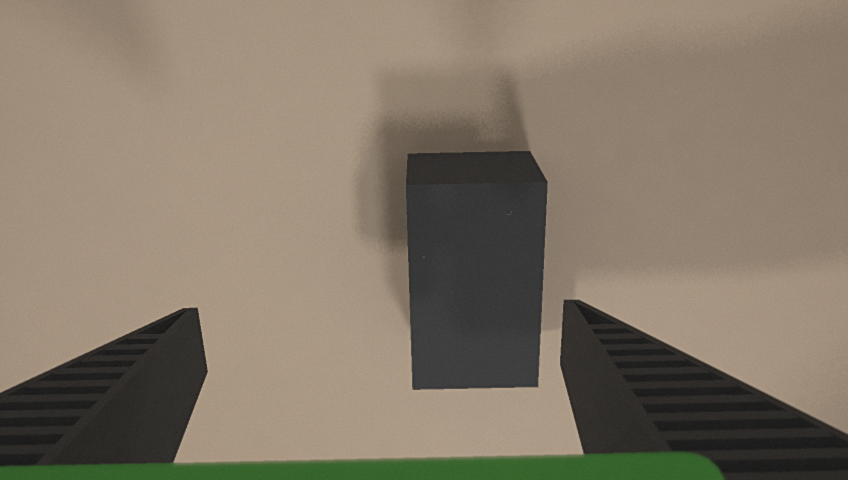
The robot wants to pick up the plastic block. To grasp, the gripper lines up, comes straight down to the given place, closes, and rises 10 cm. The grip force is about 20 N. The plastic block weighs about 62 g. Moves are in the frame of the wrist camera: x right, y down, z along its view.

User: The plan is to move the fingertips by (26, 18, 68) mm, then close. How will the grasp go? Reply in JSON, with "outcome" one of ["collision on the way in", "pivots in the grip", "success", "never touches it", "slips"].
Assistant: {"outcome": "success"}

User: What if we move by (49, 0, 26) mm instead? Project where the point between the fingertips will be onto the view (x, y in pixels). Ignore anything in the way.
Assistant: (577, 322)

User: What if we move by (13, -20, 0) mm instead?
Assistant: (439, 243)
